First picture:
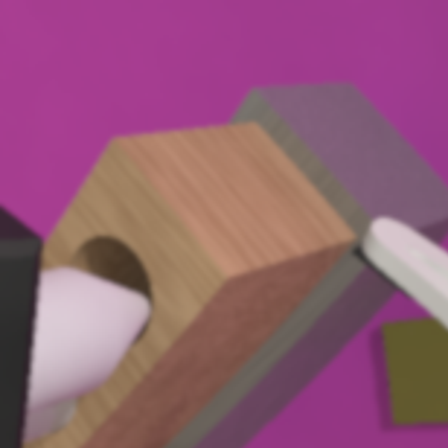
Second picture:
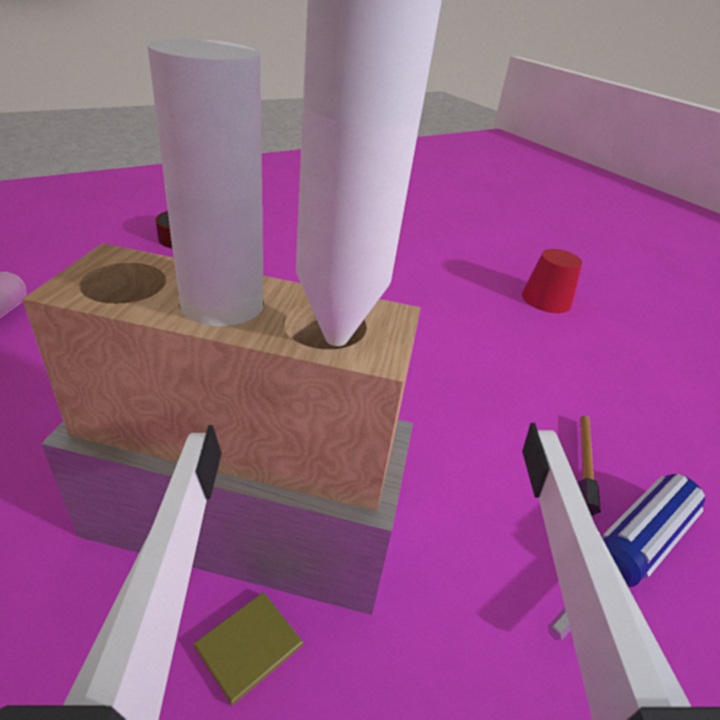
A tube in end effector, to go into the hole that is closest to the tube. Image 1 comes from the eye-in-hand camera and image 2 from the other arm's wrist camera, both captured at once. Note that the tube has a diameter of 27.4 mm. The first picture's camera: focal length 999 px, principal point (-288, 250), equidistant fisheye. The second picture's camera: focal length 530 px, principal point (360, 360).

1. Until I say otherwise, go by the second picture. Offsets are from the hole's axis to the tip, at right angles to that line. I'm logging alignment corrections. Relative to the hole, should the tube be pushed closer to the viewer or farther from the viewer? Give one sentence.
It should be pushed farther from the viewer.
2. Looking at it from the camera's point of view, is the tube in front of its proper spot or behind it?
front
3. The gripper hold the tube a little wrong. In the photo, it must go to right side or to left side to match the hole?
Left side
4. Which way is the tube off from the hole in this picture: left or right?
right
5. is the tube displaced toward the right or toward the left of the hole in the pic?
toward the right
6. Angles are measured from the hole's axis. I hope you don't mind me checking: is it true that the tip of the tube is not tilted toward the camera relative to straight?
Yes
